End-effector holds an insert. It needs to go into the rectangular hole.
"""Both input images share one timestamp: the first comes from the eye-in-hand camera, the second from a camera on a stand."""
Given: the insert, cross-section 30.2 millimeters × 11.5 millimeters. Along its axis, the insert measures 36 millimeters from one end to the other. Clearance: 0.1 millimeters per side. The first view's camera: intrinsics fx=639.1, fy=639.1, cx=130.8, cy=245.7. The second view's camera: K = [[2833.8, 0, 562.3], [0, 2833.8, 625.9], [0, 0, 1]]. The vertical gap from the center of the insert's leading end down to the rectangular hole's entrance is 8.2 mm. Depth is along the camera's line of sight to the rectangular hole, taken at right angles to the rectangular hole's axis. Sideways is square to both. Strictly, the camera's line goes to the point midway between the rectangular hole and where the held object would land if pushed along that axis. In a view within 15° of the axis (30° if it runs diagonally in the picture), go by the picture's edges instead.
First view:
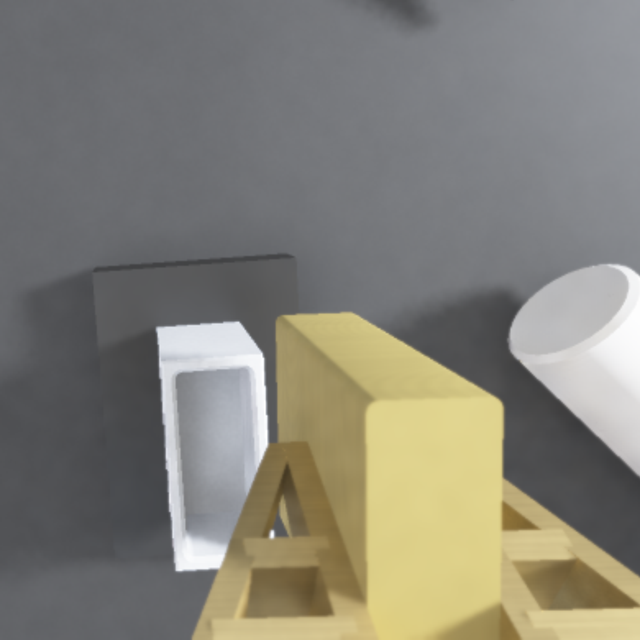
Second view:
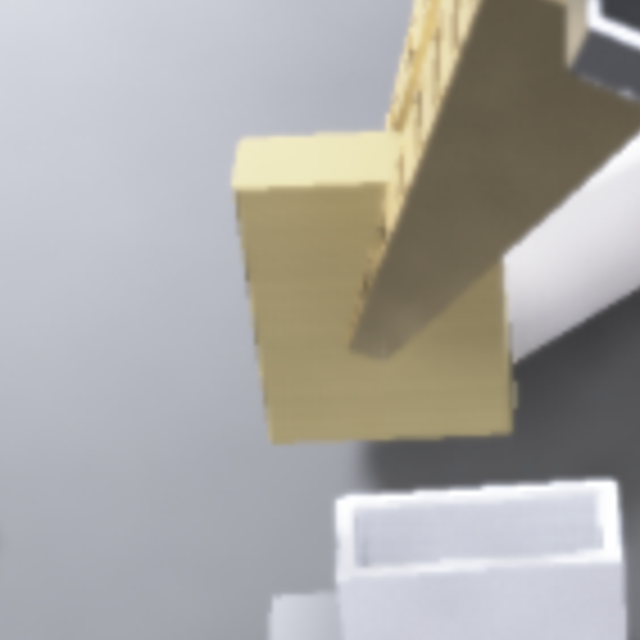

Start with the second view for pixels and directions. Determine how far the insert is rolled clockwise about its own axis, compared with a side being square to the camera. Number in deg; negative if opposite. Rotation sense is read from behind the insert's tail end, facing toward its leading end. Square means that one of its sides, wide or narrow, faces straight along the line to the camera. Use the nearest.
5.9
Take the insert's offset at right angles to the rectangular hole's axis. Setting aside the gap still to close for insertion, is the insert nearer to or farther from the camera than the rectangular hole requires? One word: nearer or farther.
farther
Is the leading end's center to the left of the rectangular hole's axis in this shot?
Yes
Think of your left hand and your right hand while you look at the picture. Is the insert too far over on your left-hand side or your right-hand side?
It's too far over on the left-hand side.
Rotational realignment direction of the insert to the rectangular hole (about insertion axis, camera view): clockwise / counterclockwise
counterclockwise
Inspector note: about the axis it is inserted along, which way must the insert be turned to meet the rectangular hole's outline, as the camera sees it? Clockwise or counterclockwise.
counterclockwise
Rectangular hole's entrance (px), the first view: x=218, y=465
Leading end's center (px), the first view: x=317, y=417
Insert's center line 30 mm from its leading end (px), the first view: x=404, y=530
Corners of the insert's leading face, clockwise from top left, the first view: x=275, y=315, x=357, y=312, x=359, y=517, x=279, y=520
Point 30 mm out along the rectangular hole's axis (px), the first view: x=252, y=582
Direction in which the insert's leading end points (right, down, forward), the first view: [0.01, -0.09, 1.00]
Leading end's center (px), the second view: x=392, y=412
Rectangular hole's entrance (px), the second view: x=478, y=526
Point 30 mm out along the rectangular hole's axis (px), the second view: x=459, y=320
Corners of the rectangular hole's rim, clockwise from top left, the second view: x=354, y=505, x=599, y=489, x=604, y=547, x=353, y=564
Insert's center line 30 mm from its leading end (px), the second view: x=369, y=203
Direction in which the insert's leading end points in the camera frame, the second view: [0.05, 0.77, 0.63]
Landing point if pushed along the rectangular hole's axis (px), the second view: x=398, y=465
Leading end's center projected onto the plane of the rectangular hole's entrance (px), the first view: x=303, y=399
